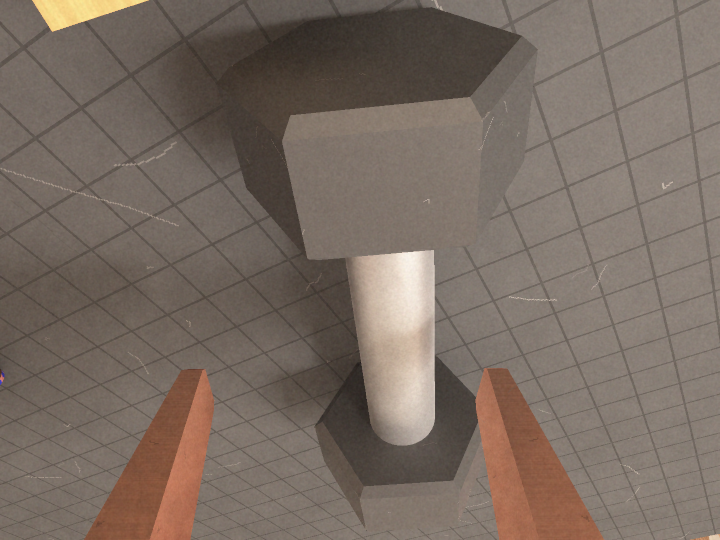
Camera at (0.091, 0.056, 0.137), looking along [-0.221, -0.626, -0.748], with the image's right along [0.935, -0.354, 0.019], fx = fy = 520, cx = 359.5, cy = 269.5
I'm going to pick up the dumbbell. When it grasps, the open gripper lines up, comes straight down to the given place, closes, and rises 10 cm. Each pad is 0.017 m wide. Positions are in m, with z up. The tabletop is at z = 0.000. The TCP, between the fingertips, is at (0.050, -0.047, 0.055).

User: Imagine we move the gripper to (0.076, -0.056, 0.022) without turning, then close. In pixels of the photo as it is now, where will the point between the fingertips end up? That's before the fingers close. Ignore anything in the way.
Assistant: (437, 290)

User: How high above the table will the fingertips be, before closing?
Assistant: 0.022 m

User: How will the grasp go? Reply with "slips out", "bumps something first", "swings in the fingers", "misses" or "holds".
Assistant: holds
